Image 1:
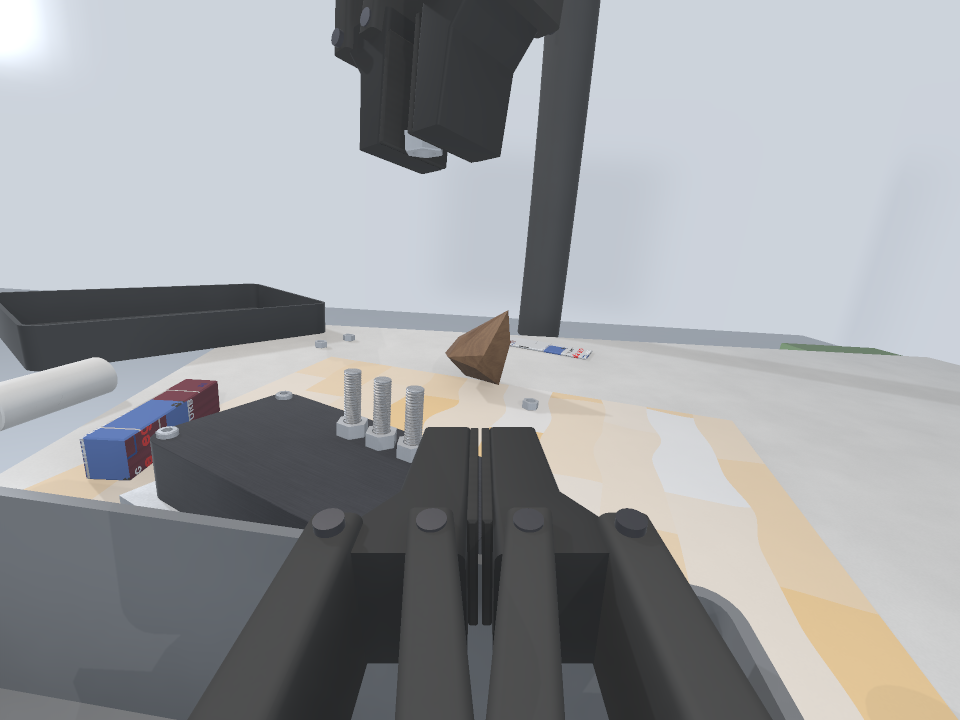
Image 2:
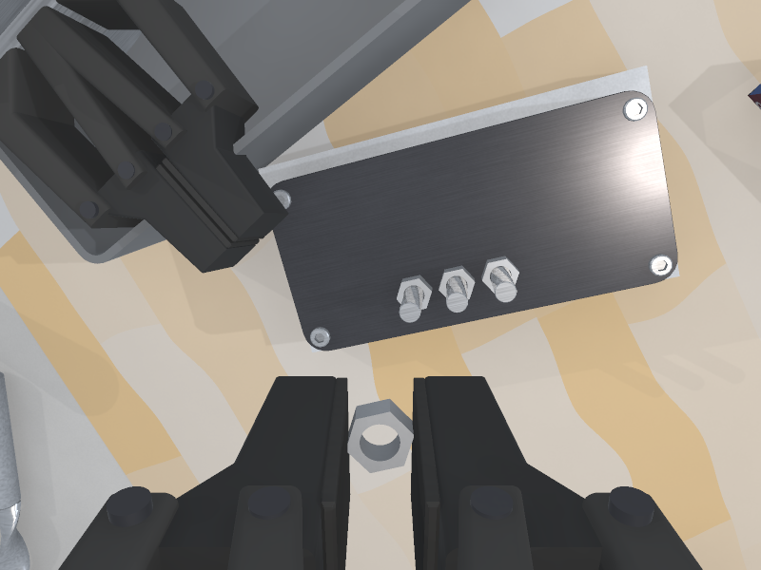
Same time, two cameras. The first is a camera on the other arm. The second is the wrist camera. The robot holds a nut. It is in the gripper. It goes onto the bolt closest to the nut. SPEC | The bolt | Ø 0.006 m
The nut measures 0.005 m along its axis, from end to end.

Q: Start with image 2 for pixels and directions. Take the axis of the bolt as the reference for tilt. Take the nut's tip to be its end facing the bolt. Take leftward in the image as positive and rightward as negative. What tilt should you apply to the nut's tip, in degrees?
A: -7°

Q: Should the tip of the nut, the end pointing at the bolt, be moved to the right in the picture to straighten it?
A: Yes
